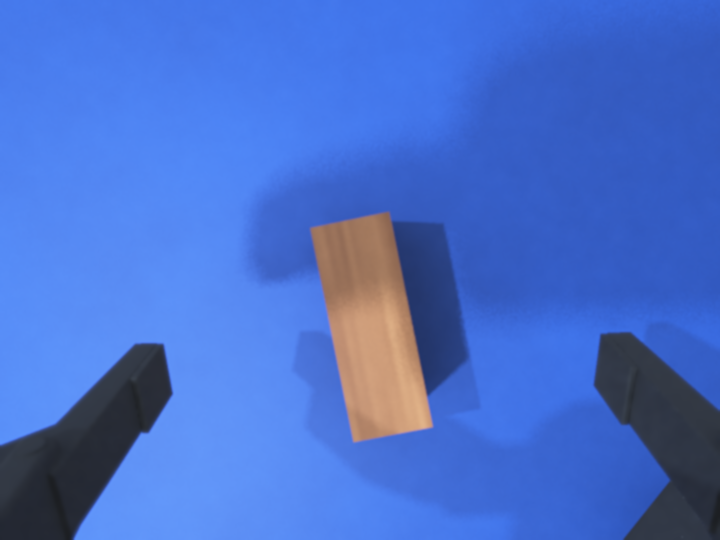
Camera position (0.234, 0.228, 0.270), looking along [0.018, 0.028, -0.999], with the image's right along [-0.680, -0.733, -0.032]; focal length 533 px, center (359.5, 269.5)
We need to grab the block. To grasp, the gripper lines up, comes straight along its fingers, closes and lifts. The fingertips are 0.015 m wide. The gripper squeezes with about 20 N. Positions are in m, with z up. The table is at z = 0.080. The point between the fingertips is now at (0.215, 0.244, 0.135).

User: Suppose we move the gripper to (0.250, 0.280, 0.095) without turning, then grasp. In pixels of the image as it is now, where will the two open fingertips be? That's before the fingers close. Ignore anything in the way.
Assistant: (68, 339) and (390, 332)

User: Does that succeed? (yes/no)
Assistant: no
